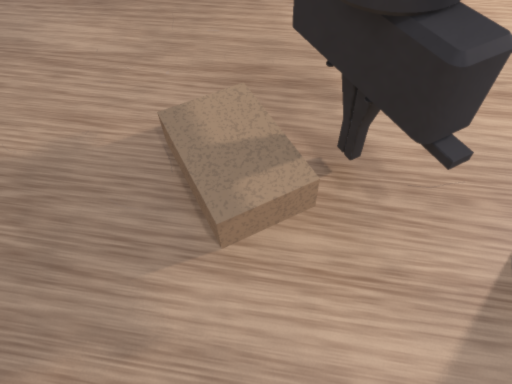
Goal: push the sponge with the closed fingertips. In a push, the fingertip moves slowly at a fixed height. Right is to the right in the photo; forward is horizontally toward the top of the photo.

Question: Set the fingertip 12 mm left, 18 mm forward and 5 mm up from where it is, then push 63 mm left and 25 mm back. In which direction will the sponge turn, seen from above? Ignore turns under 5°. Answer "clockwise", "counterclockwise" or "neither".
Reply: neither
